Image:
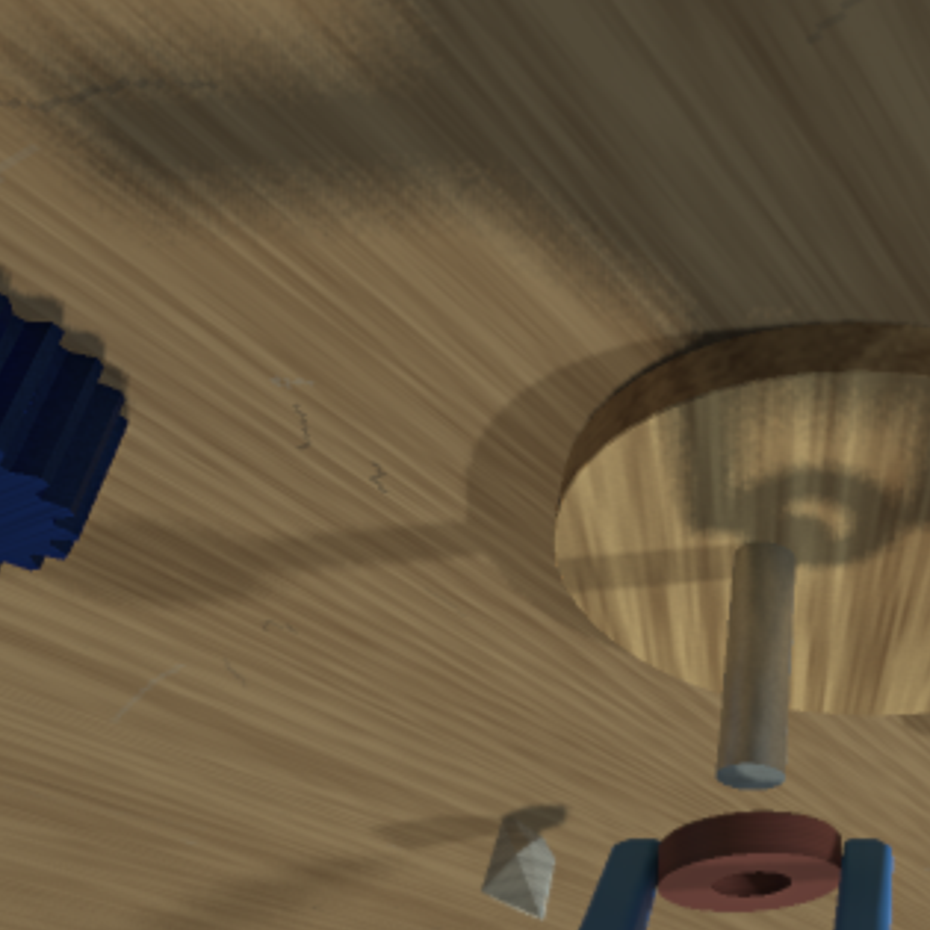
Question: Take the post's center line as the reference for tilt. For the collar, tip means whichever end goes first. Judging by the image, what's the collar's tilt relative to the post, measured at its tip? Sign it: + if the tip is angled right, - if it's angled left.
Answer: -5°

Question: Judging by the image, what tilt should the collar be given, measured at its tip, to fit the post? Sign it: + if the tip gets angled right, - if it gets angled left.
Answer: 5°

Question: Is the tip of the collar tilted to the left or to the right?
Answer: The tip is tilted to the left.
